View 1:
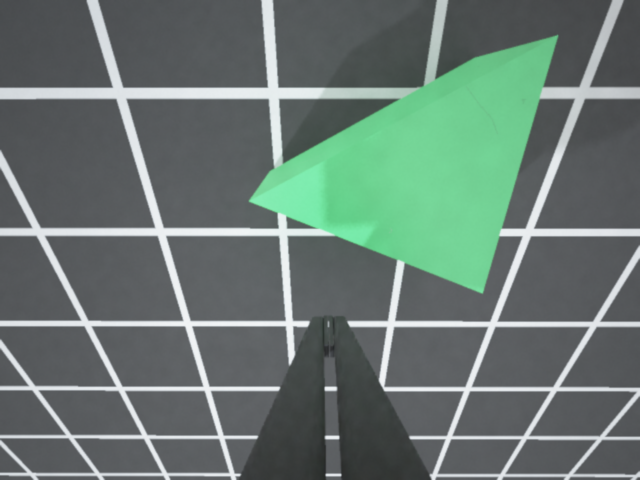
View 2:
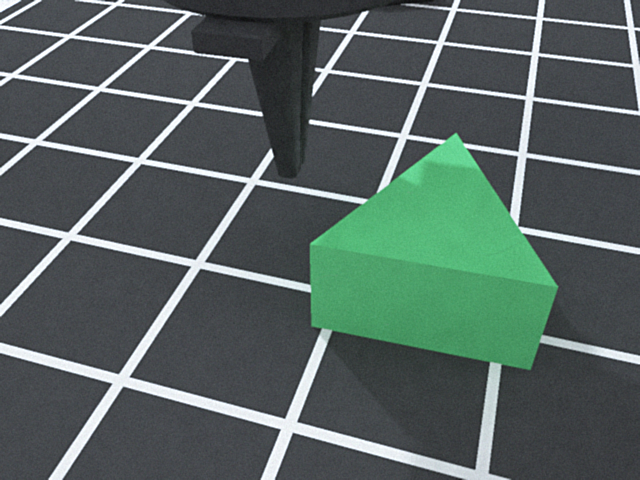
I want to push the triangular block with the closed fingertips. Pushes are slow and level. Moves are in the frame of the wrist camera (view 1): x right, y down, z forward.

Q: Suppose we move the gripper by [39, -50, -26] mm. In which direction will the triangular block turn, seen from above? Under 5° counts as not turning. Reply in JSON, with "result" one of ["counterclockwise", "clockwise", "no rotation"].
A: {"result": "counterclockwise"}
